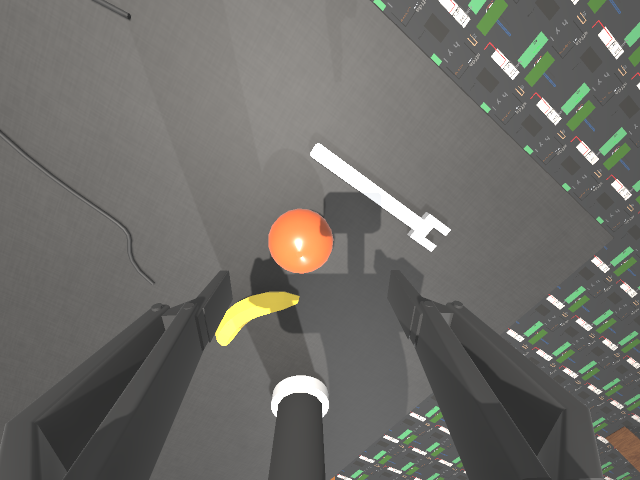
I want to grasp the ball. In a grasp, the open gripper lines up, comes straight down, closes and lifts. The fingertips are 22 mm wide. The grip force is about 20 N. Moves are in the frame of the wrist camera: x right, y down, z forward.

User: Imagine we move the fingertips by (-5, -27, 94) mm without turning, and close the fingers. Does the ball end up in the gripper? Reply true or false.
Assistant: true
